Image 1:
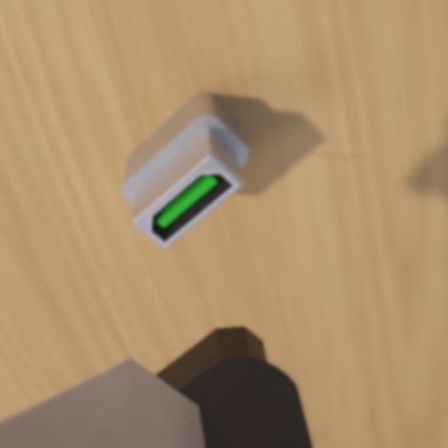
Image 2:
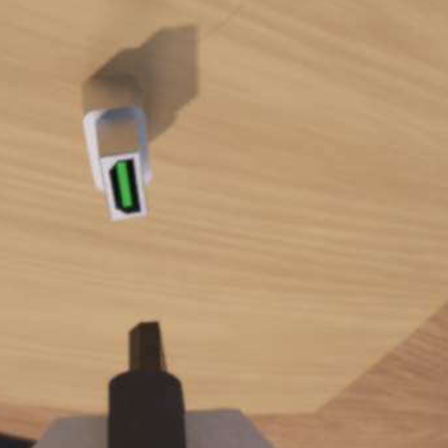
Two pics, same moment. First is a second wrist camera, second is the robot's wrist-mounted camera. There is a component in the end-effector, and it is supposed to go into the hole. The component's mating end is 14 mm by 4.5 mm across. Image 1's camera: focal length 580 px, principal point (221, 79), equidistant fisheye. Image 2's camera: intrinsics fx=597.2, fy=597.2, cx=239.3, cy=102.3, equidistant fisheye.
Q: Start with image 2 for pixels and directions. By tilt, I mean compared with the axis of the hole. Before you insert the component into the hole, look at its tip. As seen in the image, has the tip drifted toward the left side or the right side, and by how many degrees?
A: The right side, 8 degrees
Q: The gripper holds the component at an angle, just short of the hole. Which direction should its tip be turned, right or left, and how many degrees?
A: Left, 8 degrees
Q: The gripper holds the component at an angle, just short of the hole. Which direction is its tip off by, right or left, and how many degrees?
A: Right, 8 degrees
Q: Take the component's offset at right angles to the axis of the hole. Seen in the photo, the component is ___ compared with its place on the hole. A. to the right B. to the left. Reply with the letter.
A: B
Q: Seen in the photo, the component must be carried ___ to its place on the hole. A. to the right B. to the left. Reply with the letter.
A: A
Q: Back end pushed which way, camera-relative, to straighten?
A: Away from the camera.
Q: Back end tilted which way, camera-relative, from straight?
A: Toward the camera.
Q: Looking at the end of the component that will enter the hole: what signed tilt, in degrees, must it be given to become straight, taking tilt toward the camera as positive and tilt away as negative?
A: 4°
